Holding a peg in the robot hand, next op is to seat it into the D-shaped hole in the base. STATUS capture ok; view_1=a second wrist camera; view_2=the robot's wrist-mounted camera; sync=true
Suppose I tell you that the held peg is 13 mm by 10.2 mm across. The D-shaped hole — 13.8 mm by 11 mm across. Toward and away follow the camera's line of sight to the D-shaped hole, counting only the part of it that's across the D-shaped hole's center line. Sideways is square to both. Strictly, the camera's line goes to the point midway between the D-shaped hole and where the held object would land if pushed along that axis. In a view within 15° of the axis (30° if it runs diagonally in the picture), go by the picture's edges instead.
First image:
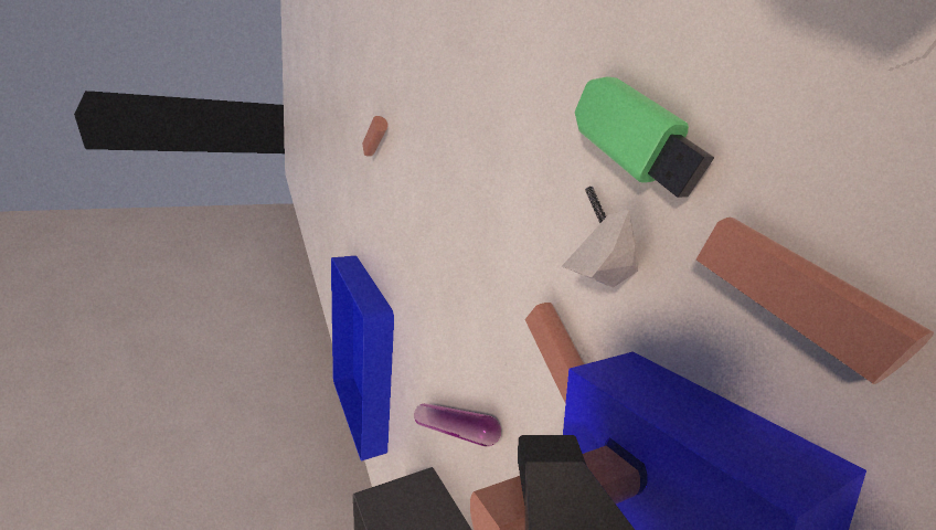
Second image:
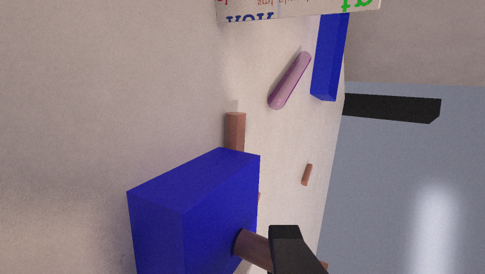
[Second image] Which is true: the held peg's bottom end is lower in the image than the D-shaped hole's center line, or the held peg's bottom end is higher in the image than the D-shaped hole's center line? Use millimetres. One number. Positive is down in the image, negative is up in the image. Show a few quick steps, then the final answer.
Tip at (240, 241), D-shaped hole at (237, 242)
Gap along the axis ≈ 1.5 mm
Pushed straight in, it lands at (237, 240)
Its miss has a component of 1.7 px up in the image
Scale that way ≈ 2.18 px/mm
Offset = 1.7 / 2.18 = 0.8 mm
=> -0.8
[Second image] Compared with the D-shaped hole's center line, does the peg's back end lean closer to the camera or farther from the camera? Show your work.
Tip at (240, 241)
10 mm back along its center line: (258, 250)
If it were straight, that would be at (258, 249)
The difference has a component of 0.2 px farther from the camera
At about 0.59 px/mm, that's 0.2 / 0.59 = 0.3 mm
Its back end leans asin(0.3 / 10) = 2° that way, so its tip points closer to the camera
=> Farther
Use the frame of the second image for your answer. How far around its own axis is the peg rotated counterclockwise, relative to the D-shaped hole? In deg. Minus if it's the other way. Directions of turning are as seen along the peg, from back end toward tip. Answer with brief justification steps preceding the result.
Across its tip, its midline runs from (233, 250) to (246, 234)
Matched to the D-shaped hole, that would run from (233, 250) to (246, 234)
So it's rolled about 0°
=> 0
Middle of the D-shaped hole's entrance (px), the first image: (624, 464)
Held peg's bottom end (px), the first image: (619, 470)
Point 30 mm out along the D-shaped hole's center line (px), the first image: (529, 505)
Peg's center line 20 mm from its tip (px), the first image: (559, 493)
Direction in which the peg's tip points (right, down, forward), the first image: [0.88, -0.06, 0.47]
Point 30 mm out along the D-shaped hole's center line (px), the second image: (296, 267)
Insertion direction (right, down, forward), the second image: [-0.88, -0.15, 0.45]
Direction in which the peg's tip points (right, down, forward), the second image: [-0.88, -0.19, 0.44]
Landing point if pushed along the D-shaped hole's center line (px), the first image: (623, 468)
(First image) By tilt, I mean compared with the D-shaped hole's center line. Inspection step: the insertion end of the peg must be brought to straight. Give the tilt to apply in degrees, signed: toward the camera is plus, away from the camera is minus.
2°
